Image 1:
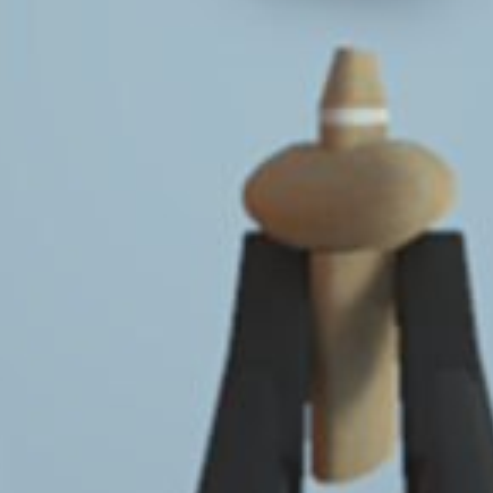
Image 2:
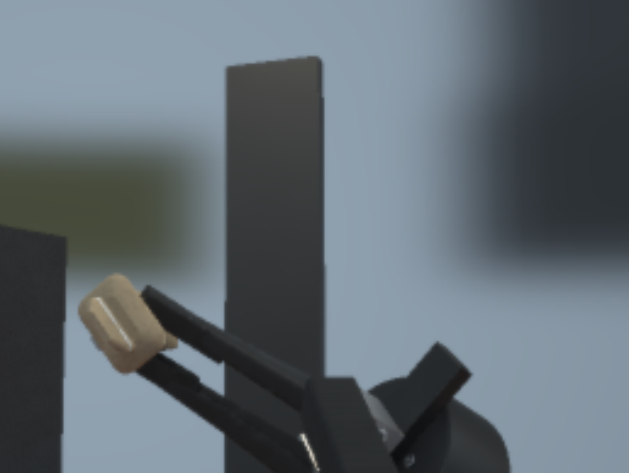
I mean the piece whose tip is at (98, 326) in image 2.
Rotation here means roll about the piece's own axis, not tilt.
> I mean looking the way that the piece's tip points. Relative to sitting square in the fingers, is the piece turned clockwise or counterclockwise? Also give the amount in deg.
counterclockwise, 14 degrees
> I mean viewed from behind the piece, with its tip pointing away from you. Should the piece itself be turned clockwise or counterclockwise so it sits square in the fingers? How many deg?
clockwise, 14 degrees
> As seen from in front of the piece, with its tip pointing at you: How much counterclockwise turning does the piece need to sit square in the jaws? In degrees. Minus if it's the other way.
14
